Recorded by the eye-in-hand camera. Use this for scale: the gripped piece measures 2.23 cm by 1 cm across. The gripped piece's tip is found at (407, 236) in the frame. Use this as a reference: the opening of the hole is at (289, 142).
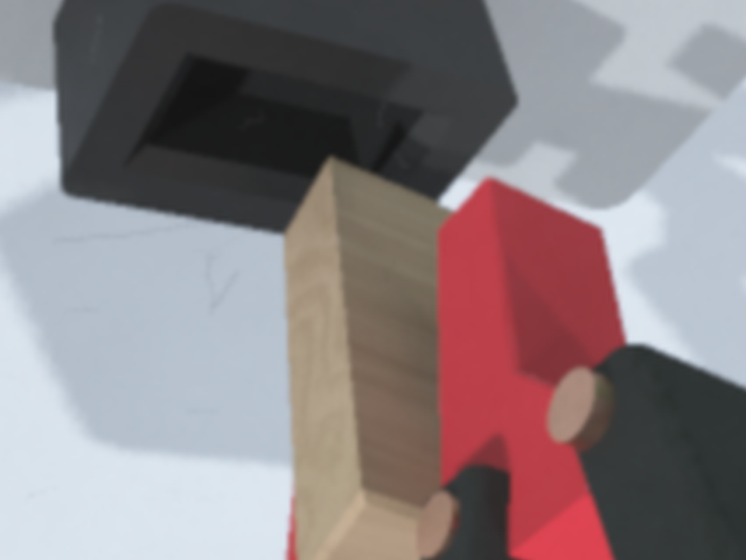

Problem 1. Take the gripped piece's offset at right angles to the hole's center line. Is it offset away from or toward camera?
Away

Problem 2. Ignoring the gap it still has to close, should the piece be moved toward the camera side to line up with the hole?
Yes

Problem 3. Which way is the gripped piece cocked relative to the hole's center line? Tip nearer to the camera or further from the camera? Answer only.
further

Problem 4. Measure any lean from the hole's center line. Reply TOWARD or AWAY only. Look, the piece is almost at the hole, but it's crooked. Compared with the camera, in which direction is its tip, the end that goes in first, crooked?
AWAY

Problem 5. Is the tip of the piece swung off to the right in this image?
Yes.
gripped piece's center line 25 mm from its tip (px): (434, 398)
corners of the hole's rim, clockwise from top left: (198, 71), (429, 126), (369, 204), (148, 160)
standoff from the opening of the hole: 8.3 mm
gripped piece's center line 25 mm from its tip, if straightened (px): (462, 455)
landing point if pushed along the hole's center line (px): (391, 173)
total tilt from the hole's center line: 20°
